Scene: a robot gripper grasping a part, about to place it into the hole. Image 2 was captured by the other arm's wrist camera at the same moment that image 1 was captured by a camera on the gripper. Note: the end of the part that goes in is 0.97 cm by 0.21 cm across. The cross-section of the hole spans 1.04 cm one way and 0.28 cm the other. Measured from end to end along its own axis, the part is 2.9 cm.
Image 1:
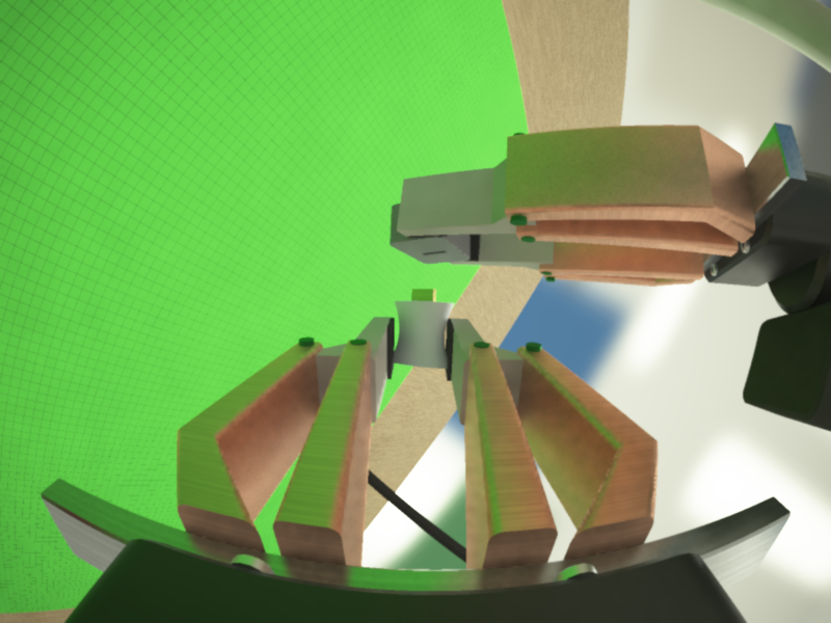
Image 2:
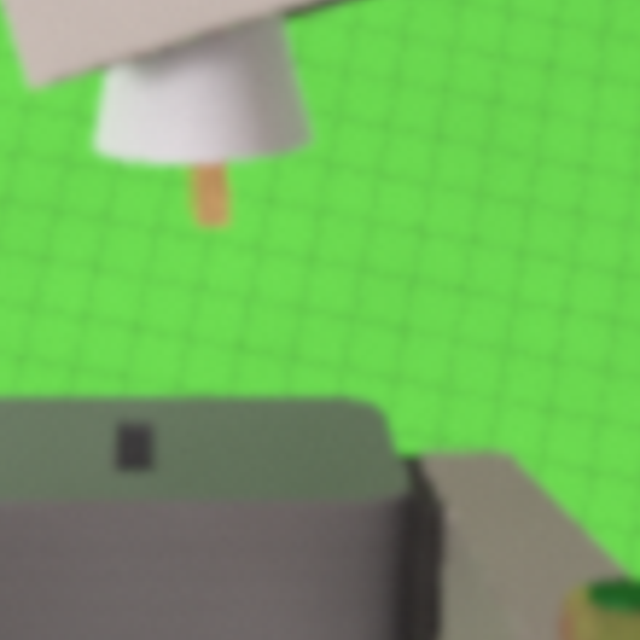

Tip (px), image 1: (423, 289)
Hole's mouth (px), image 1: (434, 253)
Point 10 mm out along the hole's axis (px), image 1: (433, 276)
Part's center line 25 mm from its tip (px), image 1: (419, 353)
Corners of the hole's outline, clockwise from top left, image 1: (421, 253), (444, 250), (447, 252), (424, 255)
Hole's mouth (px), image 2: (134, 445)
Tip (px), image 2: (207, 217)
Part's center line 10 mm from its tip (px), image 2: (199, 70)
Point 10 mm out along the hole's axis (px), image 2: (134, 305)
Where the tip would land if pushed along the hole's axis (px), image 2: (206, 436)
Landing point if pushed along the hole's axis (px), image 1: (424, 250)
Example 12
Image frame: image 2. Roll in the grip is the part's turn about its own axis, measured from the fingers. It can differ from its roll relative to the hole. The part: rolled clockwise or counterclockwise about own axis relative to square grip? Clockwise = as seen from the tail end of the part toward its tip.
Counterclockwise
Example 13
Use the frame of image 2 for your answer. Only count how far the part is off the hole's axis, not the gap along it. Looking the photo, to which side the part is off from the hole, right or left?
Right
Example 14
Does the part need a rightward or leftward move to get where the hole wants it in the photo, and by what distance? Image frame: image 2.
Leftward, 5 mm
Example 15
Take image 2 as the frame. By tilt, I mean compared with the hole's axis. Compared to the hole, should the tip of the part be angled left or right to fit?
Left.
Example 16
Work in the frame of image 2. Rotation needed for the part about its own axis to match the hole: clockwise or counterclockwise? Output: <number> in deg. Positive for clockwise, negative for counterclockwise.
+3.5
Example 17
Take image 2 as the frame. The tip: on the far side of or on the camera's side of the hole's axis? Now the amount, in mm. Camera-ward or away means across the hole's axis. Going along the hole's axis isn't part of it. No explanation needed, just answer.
Far side, 2 mm
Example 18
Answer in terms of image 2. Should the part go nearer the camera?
Yes
